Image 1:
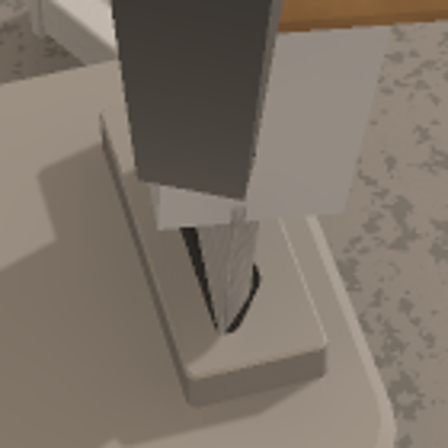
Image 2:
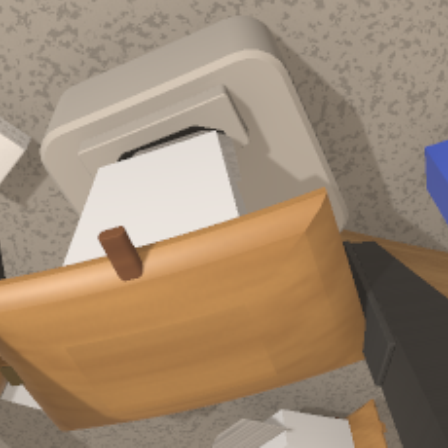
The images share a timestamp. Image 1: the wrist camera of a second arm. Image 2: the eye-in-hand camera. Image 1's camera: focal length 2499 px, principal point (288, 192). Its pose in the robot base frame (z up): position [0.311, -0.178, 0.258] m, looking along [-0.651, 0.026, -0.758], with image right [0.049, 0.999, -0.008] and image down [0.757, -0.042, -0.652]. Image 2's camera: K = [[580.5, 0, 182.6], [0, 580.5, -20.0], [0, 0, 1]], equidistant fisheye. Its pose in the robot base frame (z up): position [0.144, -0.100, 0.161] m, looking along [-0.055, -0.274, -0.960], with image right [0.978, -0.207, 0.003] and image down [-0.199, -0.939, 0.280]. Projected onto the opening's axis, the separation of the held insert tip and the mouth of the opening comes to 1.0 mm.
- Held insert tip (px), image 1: (216, 234)
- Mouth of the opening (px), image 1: (209, 221)
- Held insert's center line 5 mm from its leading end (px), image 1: (219, 207)
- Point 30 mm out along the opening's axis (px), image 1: (200, 44)
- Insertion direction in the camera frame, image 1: [0.01, 0.65, 0.76]
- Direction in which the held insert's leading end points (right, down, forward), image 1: [-0.10, 0.63, 0.77]
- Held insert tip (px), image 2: (172, 148)
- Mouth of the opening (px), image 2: (162, 150)
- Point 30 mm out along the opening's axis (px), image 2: (159, 224)
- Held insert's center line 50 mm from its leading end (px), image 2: (172, 269)
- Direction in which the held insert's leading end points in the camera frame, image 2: [-0.02, -0.18, 0.98]
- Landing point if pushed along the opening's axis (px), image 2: (172, 146)
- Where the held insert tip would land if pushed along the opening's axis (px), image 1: (216, 239)
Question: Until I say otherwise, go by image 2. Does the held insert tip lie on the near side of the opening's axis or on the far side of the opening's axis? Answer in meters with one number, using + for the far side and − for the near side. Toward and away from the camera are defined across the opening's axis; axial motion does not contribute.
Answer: -0.0014
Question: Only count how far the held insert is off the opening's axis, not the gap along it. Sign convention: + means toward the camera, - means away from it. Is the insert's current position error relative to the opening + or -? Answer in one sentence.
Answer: The error is +.
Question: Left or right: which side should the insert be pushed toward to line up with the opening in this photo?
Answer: left
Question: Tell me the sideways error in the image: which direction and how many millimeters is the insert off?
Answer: Right, 2.5 mm
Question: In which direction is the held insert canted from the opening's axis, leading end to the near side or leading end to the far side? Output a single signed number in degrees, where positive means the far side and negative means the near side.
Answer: 6
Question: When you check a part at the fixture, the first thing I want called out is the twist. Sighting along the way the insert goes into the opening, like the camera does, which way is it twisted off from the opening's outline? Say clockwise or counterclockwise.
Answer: clockwise
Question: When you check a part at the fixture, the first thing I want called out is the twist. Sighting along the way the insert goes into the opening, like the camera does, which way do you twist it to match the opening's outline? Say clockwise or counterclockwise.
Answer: counterclockwise
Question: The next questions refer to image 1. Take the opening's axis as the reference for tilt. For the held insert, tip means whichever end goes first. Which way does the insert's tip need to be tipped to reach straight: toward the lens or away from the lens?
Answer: Toward the lens, by 2°.
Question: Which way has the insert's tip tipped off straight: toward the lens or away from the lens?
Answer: Away from the lens, by 2°.
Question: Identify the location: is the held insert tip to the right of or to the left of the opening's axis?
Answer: Right
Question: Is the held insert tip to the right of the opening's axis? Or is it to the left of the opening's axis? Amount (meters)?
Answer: Right, 0.0008 m
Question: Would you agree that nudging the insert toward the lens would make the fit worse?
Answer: Yes
